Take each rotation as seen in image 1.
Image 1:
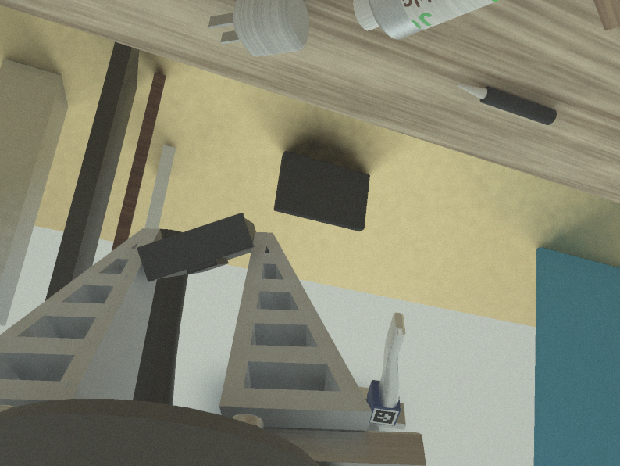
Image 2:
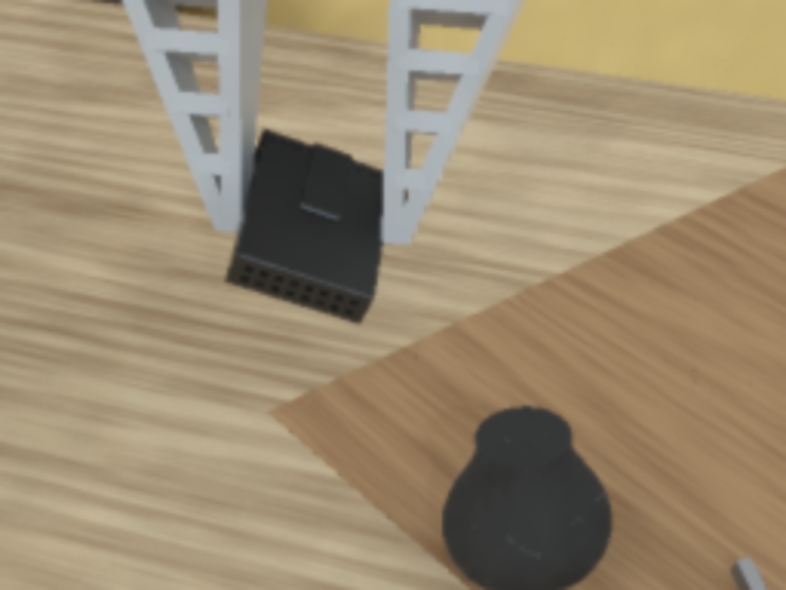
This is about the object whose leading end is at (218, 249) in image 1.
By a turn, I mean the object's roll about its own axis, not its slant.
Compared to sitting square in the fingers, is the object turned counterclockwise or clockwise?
counterclockwise
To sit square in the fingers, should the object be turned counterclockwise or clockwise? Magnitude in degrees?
20 deg clockwise
